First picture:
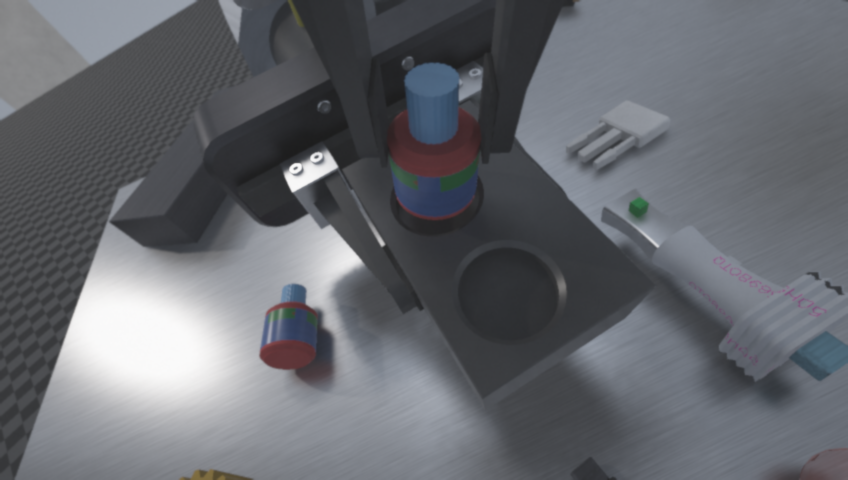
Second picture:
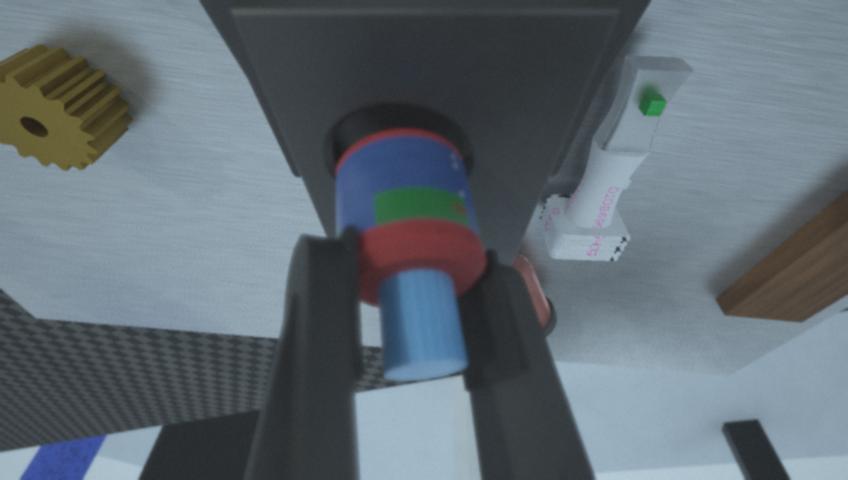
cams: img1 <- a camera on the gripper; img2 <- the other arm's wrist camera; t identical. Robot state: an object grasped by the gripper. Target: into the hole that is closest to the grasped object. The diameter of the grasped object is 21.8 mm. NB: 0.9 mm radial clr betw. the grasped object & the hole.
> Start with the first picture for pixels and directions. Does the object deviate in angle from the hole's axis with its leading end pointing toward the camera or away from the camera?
toward

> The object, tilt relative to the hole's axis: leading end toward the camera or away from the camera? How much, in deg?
toward, 2 deg

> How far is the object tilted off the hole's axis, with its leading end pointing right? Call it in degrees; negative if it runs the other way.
-7

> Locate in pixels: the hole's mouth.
(436, 195)

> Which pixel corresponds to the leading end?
(435, 191)

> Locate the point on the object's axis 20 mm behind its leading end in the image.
(433, 136)

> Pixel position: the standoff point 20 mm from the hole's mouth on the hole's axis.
(424, 144)

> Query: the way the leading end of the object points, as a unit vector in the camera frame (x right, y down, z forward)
[0.04, 0.53, 0.85]

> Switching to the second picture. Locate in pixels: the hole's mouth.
(399, 163)

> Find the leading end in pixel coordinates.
(399, 168)

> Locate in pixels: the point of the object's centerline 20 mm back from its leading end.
(412, 270)

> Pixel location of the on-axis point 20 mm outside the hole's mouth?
(394, 263)

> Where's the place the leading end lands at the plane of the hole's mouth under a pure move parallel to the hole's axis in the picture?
(399, 163)

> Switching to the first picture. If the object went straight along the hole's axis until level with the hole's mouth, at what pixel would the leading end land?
(436, 194)
